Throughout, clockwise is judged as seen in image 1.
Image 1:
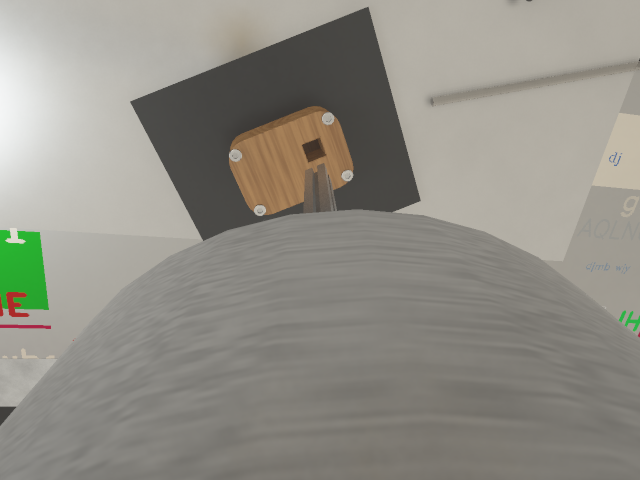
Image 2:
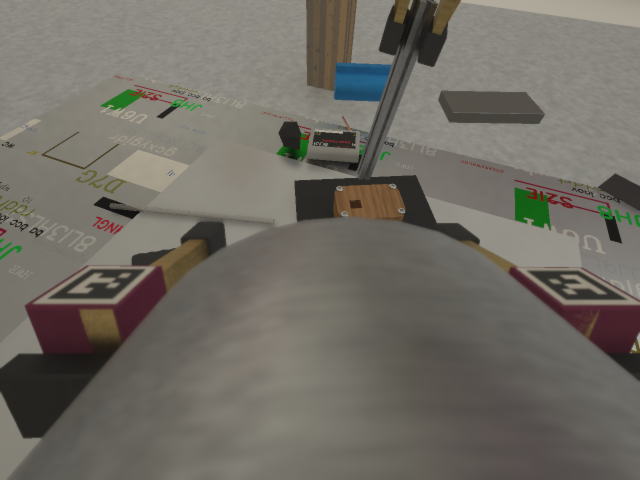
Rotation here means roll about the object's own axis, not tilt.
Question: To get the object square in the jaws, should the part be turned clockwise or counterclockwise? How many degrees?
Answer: clockwise, 22 degrees
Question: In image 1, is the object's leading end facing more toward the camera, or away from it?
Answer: away
